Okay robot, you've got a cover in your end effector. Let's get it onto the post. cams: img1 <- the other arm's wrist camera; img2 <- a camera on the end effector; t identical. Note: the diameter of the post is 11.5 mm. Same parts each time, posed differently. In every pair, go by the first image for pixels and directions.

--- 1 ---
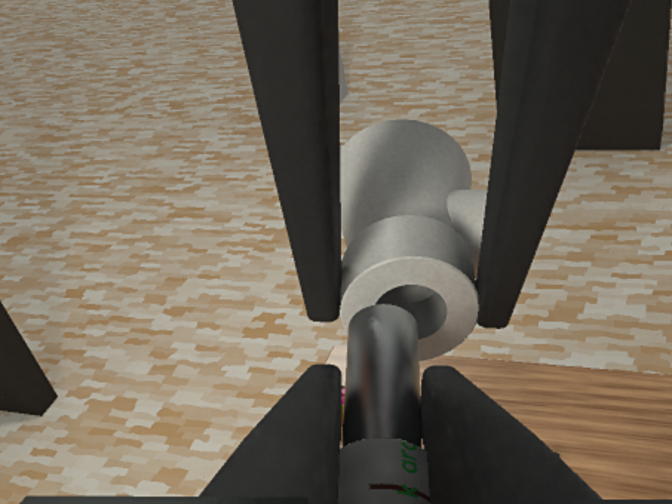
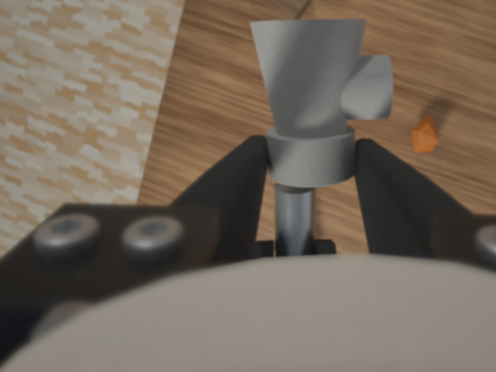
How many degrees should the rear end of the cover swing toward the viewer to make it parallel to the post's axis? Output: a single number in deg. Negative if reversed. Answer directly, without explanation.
2
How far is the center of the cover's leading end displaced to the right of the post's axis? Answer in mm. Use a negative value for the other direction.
4.5
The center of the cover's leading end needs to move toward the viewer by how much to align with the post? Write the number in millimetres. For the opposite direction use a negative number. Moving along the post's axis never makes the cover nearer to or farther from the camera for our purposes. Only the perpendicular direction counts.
0.0
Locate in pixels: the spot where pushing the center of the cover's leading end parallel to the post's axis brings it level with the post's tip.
[410, 329]

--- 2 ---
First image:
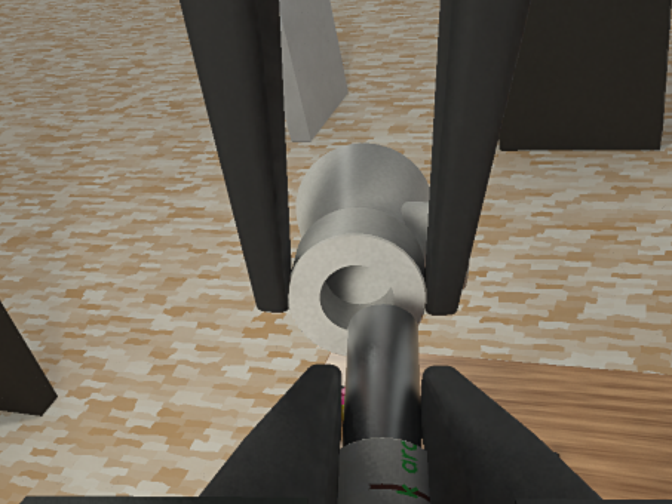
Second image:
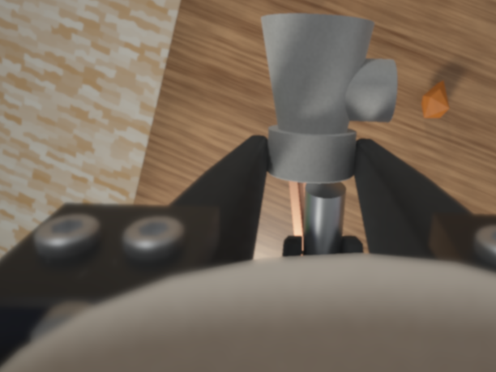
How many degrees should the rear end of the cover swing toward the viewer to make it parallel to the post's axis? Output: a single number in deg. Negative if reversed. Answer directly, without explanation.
15
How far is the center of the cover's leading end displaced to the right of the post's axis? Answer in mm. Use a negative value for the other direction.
-4.5
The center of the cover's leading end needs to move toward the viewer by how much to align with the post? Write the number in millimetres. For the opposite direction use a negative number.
-1.6
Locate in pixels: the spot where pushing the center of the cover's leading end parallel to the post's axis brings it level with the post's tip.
[355, 322]

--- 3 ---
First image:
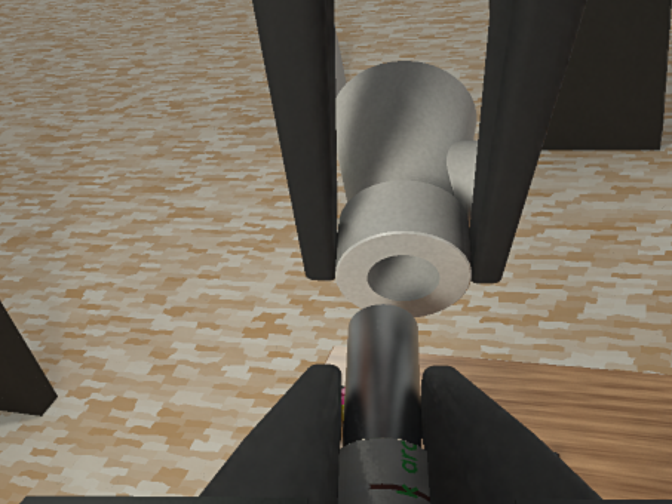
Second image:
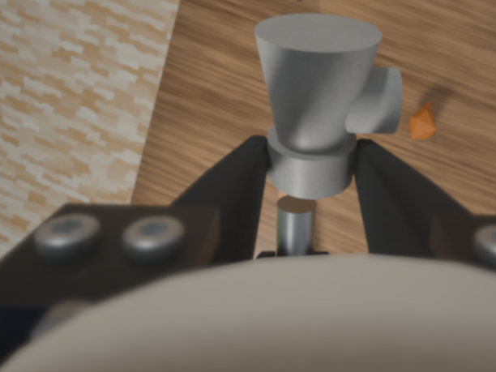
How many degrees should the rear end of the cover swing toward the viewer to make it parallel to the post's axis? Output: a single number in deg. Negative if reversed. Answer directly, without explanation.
-10
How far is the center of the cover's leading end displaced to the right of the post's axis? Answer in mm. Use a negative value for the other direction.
3.4
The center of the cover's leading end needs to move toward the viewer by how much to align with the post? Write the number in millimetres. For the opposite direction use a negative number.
-1.8
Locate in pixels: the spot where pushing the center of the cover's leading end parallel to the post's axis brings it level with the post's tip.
[404, 321]

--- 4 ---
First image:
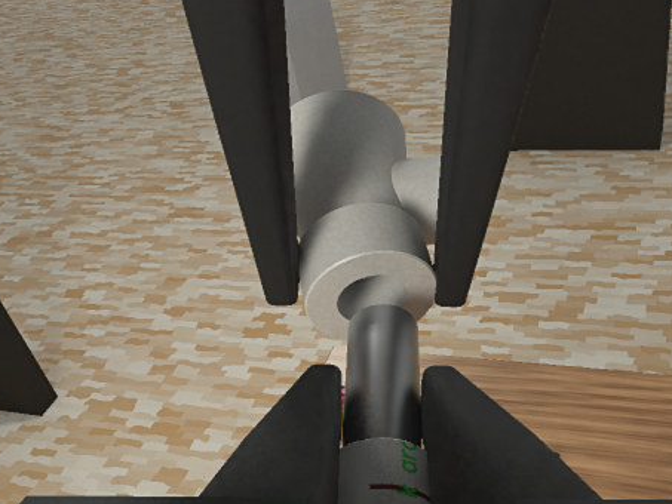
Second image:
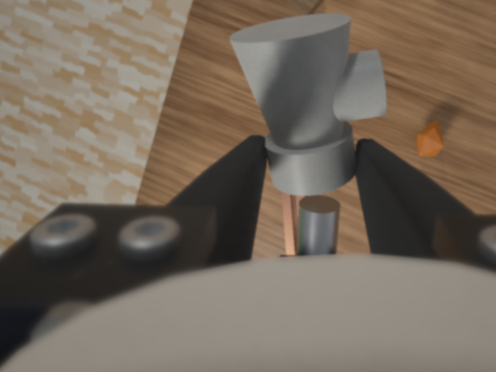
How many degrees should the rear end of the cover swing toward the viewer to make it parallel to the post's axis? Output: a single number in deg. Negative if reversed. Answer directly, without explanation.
-7
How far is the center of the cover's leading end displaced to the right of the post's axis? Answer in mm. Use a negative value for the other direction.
-1.9
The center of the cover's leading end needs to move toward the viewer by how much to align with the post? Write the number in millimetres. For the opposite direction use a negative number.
1.2
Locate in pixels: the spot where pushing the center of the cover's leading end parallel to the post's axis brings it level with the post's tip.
[371, 335]

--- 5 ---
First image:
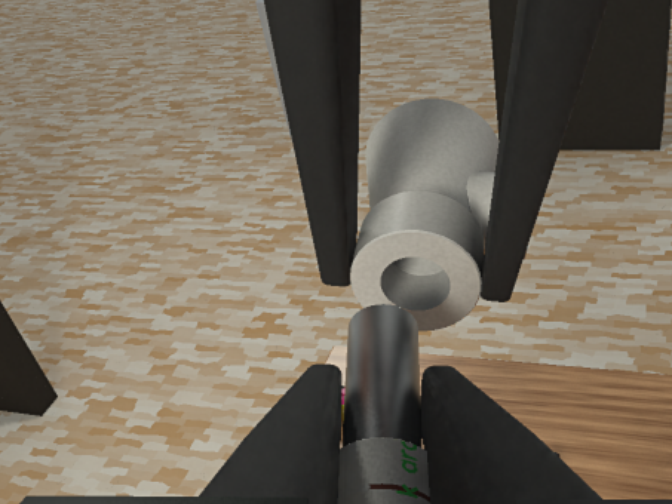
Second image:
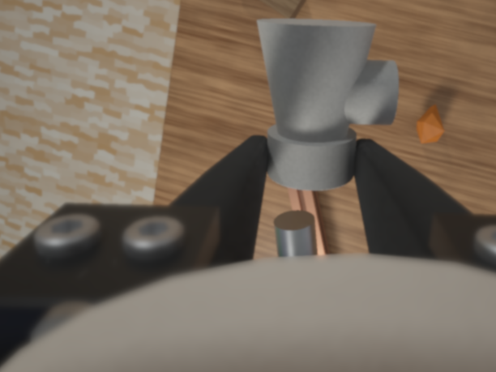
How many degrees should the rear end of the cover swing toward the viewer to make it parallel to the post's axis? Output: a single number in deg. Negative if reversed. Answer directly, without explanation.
1
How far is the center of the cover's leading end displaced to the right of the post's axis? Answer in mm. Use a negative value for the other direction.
5.5
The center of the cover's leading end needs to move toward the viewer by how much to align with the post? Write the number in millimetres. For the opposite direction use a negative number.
1.6
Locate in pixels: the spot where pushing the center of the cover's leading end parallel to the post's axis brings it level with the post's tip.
[416, 336]

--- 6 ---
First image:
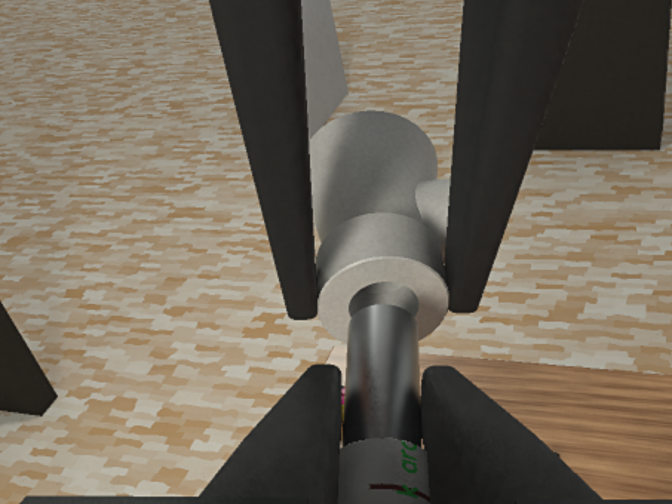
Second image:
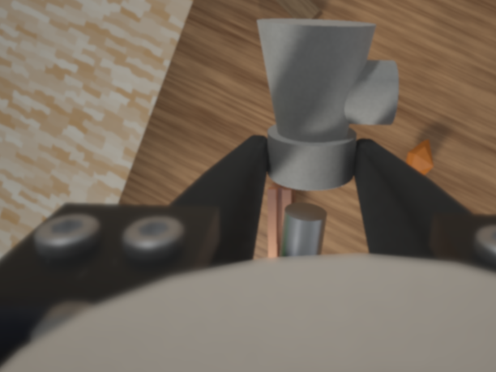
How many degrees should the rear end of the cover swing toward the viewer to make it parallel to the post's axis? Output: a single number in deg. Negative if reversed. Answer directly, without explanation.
-2
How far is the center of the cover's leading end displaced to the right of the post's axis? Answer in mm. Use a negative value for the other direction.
0.1
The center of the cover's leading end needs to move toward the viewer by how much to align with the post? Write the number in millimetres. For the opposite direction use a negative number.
3.9
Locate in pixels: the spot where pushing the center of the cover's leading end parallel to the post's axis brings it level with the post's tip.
[383, 346]
